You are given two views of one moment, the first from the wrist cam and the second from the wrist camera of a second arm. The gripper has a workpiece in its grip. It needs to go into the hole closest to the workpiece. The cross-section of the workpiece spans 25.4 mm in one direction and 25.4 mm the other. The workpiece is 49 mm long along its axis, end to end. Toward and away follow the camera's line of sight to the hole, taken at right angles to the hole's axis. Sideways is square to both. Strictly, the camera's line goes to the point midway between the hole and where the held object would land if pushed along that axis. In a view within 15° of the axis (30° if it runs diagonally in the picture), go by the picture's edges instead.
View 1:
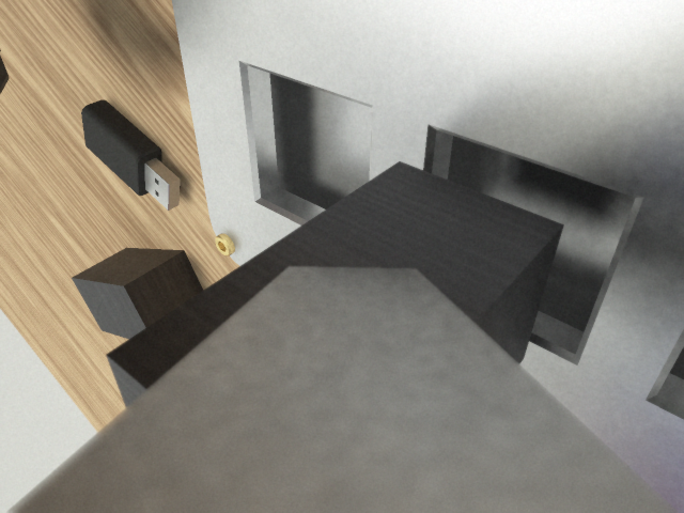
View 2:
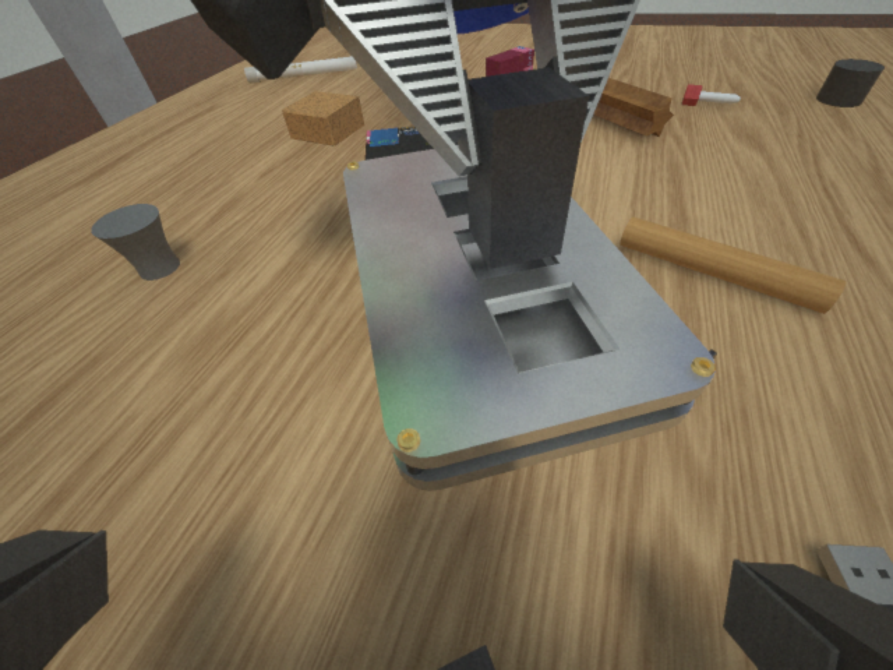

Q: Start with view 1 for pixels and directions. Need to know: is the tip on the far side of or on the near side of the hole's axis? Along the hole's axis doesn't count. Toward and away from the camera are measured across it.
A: Far side
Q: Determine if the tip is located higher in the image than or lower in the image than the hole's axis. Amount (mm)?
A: Higher, 3 mm
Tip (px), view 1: (462,261)
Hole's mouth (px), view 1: (504,247)
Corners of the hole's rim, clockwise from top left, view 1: (433,132), (632,201), (572,358), (416,279)
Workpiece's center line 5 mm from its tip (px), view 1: (445,278)
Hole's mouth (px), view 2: (503,246)
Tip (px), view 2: (512,240)
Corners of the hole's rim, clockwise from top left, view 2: (456,232), (526,219), (556,262), (477,278)
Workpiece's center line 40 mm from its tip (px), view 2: (521,123)
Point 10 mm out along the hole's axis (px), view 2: (505,223)
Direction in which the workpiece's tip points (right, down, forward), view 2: [0.06, 0.67, 0.74]
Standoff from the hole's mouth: 5 mm
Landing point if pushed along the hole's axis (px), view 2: (511,252)
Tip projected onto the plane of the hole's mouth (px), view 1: (479,246)
